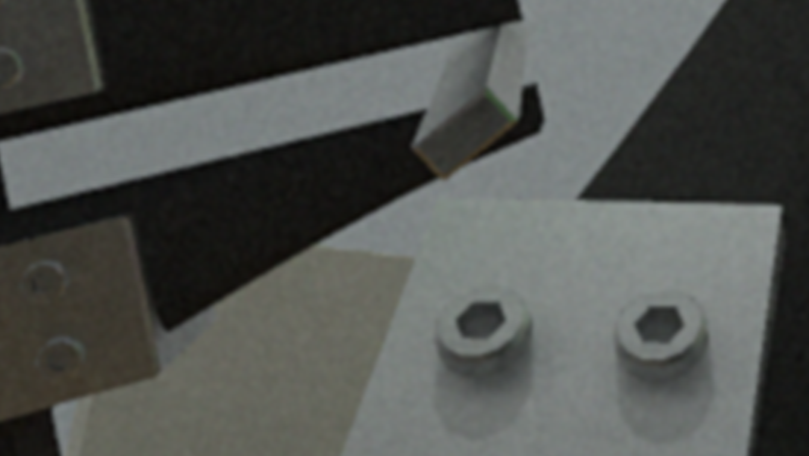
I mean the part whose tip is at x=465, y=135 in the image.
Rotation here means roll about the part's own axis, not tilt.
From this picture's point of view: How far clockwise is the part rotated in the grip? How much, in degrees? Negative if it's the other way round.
-27

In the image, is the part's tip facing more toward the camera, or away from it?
Toward

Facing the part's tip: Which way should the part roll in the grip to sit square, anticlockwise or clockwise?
Clockwise

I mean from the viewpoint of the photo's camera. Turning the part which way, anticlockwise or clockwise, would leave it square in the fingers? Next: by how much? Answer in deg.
Clockwise, 27°
